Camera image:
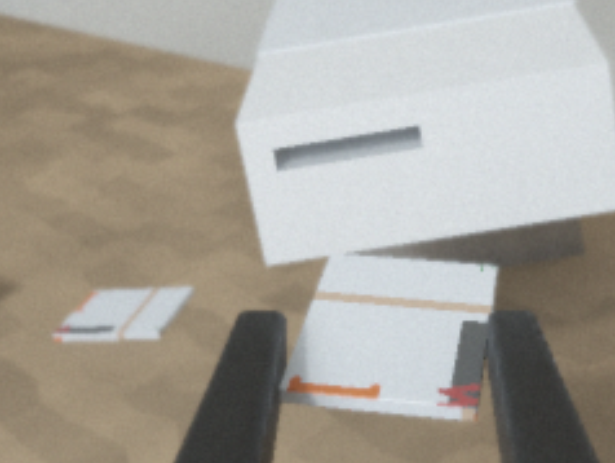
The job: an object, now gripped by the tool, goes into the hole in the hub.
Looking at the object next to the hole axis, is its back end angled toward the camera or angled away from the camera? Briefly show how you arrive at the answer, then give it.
If it were straight, the object would be seen about 26° from end-on
It's seen about 32° from end-on
Its back end leans 32 - 26 = 6° away from the camera, so its leading end points toward the camera
Answer: Away
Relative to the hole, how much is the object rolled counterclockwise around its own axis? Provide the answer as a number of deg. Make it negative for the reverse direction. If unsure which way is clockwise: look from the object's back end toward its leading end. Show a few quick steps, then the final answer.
Across its leading end, its midline runs from (331, 258) to (496, 271)
Matched to the hole, that would run from (333, 271) to (496, 259)
So it's rolled about 10° clockwise
Answer: -10
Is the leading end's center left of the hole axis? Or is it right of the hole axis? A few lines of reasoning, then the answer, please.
Leading end at (413, 265), hole at (348, 148)
Gap along the axis ≈ 41.5 mm
Pushed straight in, it lands at (408, 159)
Its miss has a component of 60.7 px right
Scale that way ≈ 5.68 px/mm
Offset = 60.7 / 5.68 = 10.7 mm
Answer: Right
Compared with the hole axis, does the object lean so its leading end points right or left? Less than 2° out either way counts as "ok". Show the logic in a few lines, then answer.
Leading end at (413, 265)
30 mm back along its center line: (379, 395)
If it were straight, that would be at (418, 376)
The difference has a component of 38.8 px left
At about 8.27 px/mm, that's 38.8 / 8.27 = 4.7 mm
Its back end leans asin(4.7 / 30) = 9° that way, so its leading end points right
Answer: Right
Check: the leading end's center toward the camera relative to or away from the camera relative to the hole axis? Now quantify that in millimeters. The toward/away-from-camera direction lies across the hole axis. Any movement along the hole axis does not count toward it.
1.9 mm away
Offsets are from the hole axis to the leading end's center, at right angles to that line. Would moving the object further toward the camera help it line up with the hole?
Yes
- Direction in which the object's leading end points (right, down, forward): [0.16, -0.34, 0.93]
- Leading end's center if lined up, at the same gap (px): (339, 251)
